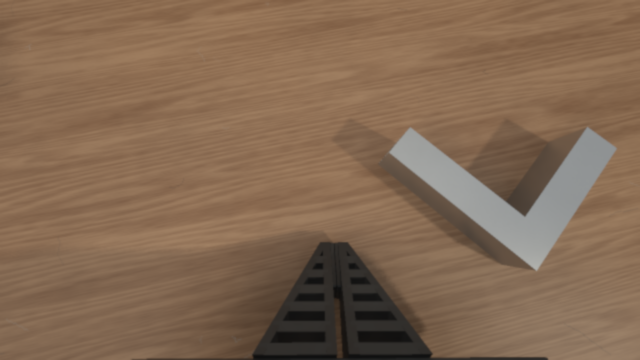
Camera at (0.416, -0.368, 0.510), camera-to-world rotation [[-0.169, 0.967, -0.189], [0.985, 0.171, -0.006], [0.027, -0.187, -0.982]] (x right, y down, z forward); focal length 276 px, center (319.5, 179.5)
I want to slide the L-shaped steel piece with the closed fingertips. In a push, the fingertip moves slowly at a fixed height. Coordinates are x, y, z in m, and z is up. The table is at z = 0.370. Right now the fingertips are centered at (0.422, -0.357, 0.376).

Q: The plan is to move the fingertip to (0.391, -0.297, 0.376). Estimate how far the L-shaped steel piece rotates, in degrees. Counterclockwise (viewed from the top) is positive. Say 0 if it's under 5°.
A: 0
